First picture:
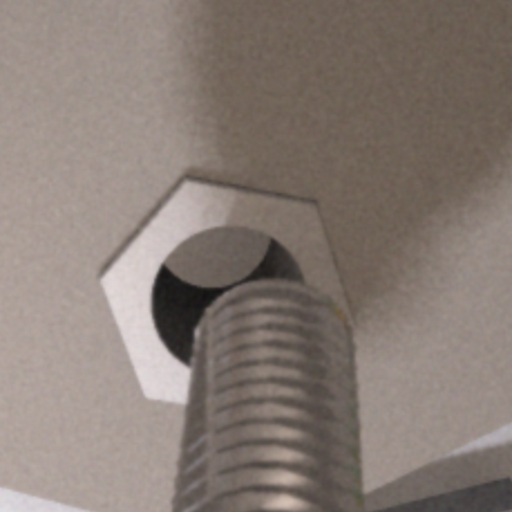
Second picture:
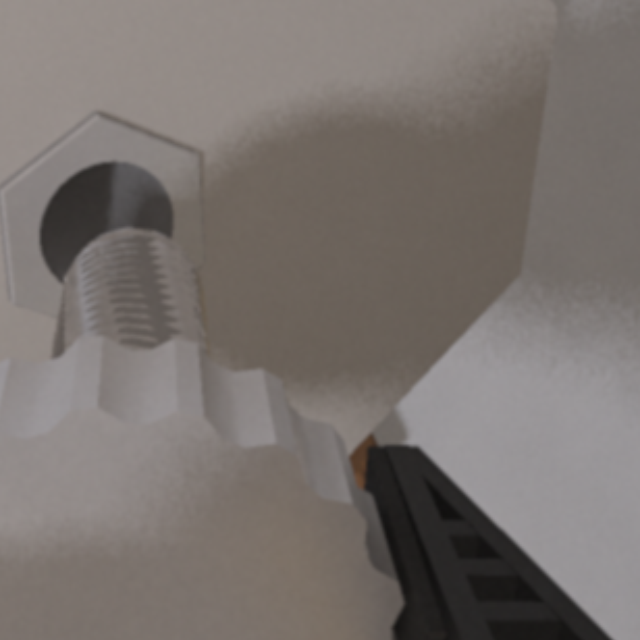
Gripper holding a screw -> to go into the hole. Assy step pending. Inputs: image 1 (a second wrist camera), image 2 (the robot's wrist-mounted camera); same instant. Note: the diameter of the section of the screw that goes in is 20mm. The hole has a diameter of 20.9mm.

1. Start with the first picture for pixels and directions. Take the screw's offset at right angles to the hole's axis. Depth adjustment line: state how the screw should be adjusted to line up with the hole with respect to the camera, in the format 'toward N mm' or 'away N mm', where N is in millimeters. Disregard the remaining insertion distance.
toward 3.0 mm
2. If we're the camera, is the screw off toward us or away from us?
away from us
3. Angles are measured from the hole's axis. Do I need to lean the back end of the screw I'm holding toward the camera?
Yes.
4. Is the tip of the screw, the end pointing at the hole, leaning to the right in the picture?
Yes
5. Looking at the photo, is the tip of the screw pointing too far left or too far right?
It's pointing too far right.
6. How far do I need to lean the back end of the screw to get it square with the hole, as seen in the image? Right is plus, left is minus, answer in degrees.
12°
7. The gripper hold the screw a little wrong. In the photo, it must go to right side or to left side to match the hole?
Left side
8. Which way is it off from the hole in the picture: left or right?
Right
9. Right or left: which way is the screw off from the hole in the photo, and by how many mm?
Right, 4.2 mm
